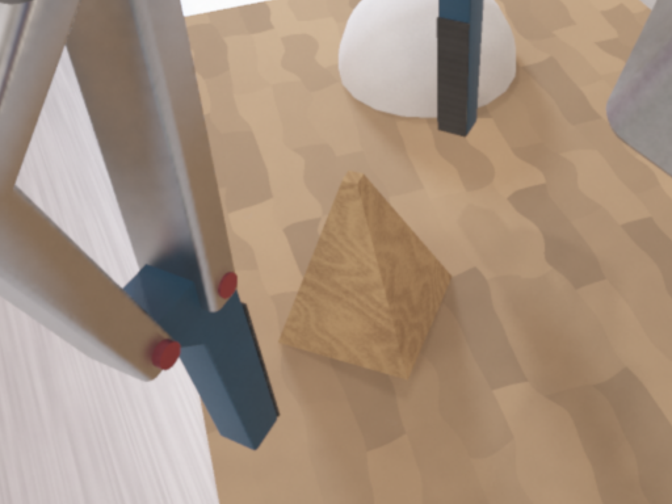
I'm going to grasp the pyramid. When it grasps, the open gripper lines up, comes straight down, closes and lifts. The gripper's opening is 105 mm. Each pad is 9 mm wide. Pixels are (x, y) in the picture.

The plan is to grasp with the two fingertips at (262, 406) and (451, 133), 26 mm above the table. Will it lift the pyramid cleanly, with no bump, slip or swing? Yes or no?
Yes
